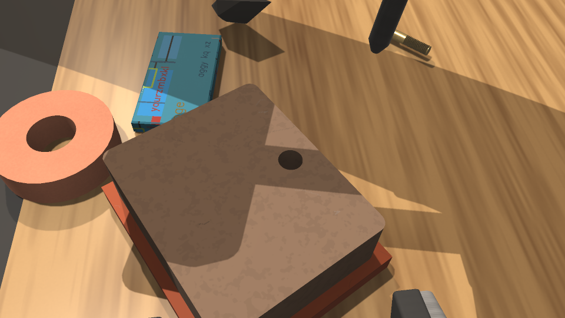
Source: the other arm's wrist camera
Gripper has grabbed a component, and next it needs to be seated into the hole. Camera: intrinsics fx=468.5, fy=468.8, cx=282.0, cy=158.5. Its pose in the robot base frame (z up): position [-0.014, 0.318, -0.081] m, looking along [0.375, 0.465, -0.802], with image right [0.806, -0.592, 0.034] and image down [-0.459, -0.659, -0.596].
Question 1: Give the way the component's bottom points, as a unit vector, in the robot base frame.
[-0.04, 0.10, -0.99]

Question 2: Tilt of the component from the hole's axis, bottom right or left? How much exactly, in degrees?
Left, 5.9°

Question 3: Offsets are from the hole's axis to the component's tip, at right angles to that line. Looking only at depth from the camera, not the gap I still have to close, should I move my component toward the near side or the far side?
Toward the near side.

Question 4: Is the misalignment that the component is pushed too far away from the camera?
Yes

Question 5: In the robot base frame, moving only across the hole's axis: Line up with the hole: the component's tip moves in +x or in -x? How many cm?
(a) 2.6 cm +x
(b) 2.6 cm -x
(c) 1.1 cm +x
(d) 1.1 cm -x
b

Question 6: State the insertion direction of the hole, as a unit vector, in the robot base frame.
[0.00, 0.00, -1.00]

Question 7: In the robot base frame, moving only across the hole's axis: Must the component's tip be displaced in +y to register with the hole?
Yes

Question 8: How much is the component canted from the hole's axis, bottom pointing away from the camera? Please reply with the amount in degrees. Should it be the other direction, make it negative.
2.2

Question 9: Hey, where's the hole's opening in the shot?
(290, 159)

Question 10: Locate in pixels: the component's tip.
(375, 50)

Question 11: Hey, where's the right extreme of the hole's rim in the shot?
(302, 161)

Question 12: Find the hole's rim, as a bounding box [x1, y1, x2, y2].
[278, 150, 302, 169]

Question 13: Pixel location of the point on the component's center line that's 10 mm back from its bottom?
(386, 22)

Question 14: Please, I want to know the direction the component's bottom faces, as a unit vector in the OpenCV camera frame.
[-0.13, 0.55, 0.83]

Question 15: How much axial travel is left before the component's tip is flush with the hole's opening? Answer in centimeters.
3.5 cm

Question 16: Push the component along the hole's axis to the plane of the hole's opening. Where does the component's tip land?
(355, 130)
